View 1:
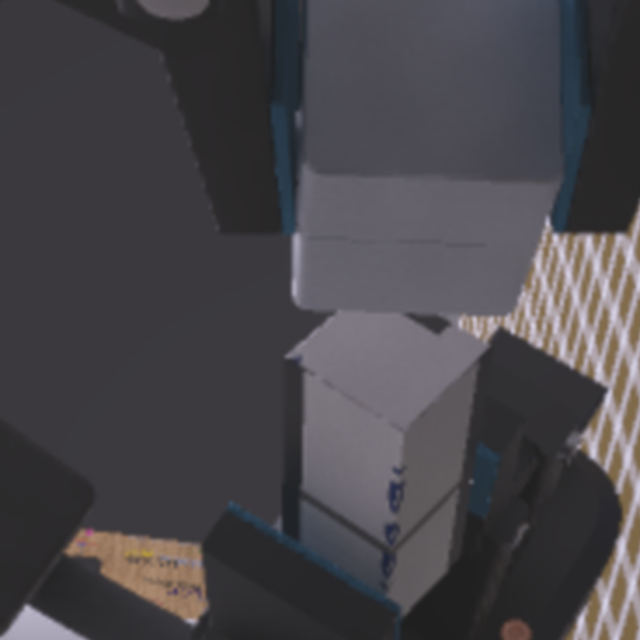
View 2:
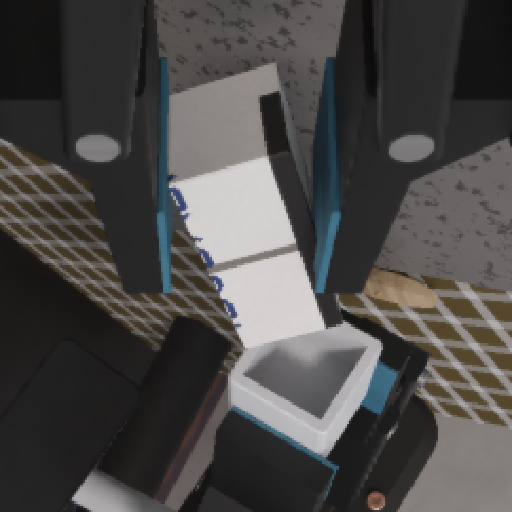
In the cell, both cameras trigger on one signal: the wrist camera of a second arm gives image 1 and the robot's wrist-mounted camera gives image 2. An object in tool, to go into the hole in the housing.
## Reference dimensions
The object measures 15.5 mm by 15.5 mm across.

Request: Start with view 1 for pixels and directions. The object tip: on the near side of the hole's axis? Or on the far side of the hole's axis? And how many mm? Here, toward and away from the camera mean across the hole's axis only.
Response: near side, 5 mm

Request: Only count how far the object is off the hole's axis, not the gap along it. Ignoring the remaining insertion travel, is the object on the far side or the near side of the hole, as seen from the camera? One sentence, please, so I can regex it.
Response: It is on the near side.

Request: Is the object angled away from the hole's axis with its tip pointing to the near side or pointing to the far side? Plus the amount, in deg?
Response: far side, 18°

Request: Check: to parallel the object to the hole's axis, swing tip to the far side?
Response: no

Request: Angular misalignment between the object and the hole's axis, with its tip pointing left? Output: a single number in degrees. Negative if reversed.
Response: +4

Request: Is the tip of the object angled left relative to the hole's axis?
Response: yes

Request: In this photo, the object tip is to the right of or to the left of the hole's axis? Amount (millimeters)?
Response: right, 1 mm

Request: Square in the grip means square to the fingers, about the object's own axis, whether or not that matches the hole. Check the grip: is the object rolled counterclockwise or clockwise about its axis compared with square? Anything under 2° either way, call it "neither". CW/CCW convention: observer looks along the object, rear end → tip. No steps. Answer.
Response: counterclockwise
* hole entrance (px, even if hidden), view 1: [404, 214]
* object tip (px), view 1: [390, 350]
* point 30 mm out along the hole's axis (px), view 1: [378, 350]
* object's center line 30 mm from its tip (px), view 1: [374, 526]
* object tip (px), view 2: [288, 297]
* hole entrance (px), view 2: [305, 360]
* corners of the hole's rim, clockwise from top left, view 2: [290, 302], [368, 346], [320, 420], [242, 374]
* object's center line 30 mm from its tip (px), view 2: [238, 165]
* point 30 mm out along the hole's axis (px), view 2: [317, 284]
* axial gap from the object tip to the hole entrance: 20 mm
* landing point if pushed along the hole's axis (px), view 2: [283, 346]
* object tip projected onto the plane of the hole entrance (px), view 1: [408, 260]

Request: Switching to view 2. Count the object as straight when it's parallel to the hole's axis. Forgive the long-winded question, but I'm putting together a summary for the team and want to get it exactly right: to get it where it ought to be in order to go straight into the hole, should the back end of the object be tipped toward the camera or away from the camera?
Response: Toward

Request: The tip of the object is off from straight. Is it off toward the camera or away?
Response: toward
